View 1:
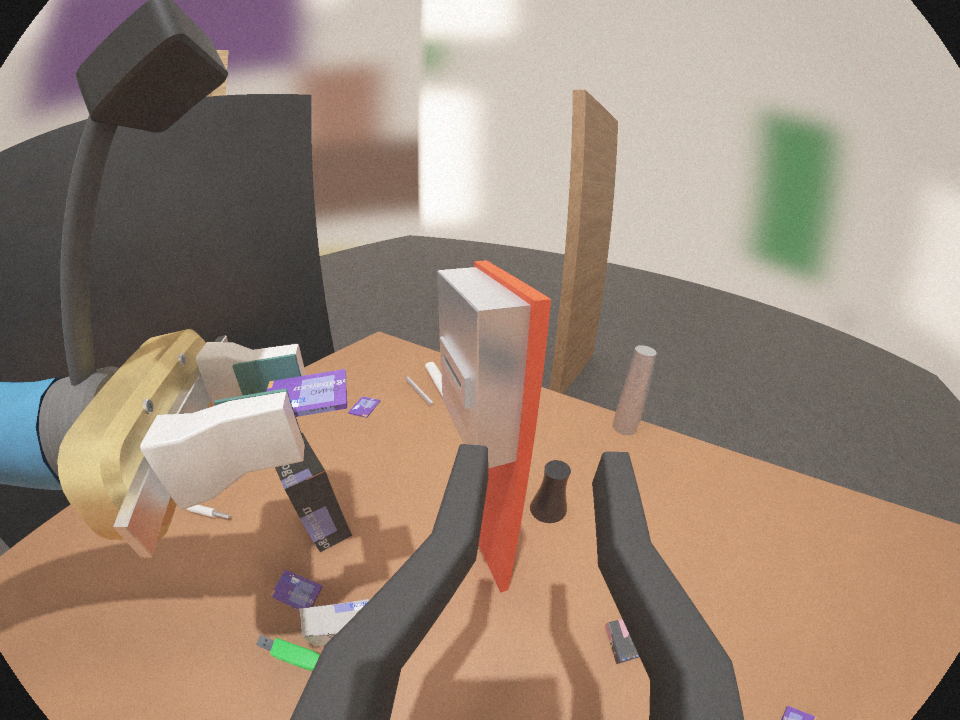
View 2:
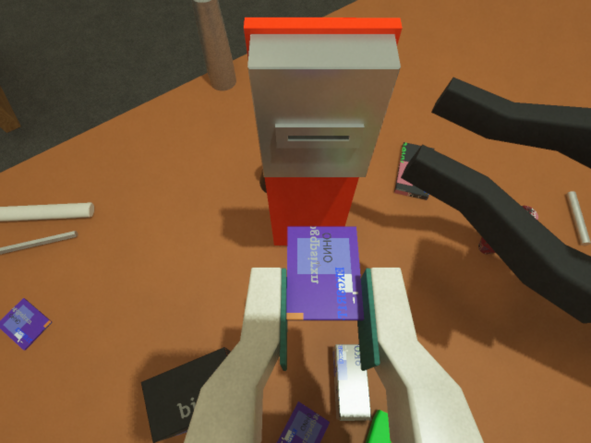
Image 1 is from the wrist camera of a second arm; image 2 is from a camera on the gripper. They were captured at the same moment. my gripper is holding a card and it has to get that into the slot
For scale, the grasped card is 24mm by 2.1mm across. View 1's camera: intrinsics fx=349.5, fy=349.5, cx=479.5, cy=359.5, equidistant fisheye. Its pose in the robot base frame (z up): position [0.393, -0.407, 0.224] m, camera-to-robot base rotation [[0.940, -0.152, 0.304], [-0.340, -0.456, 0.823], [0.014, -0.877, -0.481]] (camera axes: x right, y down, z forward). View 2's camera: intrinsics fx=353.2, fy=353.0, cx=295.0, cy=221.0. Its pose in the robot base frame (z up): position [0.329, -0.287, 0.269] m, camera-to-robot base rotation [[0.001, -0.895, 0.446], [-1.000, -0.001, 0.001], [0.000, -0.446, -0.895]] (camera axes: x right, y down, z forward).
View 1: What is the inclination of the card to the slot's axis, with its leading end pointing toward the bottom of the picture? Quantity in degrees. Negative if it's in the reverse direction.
0
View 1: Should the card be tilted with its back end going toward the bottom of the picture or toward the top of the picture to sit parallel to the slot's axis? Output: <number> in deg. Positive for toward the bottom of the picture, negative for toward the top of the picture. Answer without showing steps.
0
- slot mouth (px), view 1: x=451, y=370
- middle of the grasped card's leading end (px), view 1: x=346, y=387
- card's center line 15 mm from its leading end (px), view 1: x=307, y=393
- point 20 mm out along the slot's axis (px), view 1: x=399, y=378
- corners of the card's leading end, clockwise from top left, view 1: x=345, y=368, x=346, y=373, x=347, y=408, x=346, y=403
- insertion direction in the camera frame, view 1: [0.94, -0.15, 0.30]
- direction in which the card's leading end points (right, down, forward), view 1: [0.94, -0.15, 0.30]
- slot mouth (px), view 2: x=318, y=138
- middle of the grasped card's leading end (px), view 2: x=321, y=227
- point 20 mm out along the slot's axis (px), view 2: x=320, y=179
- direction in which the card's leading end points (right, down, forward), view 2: [0.00, -0.90, 0.45]
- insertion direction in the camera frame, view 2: [0.00, -0.89, 0.45]
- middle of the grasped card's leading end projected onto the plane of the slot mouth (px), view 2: x=318, y=138
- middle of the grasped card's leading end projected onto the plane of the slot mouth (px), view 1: x=451, y=370
